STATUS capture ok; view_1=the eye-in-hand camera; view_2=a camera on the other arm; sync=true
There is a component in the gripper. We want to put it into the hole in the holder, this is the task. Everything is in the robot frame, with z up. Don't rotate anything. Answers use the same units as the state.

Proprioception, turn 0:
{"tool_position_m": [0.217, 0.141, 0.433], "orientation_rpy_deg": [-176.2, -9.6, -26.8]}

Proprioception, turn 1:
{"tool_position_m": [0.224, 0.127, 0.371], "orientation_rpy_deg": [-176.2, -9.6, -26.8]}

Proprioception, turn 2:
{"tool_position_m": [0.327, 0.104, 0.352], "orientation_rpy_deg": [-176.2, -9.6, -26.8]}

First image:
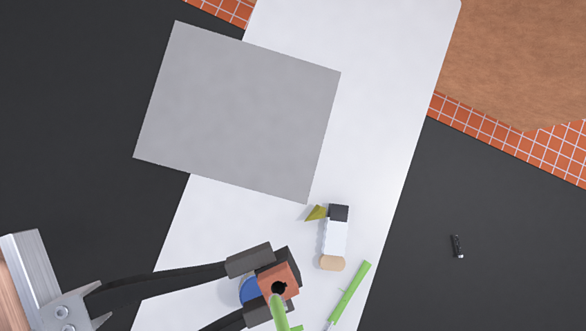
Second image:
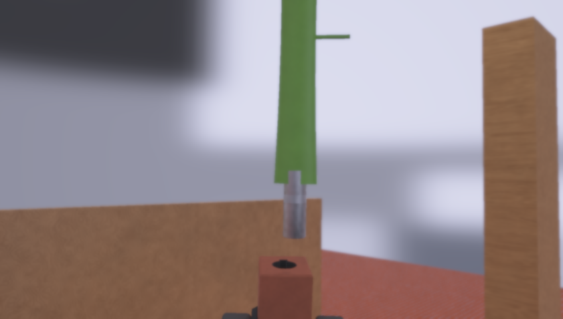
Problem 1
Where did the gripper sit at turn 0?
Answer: [0.217, 0.141, 0.433]
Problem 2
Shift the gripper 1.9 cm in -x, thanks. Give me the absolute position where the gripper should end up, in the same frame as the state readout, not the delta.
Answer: [0.308, 0.104, 0.352]
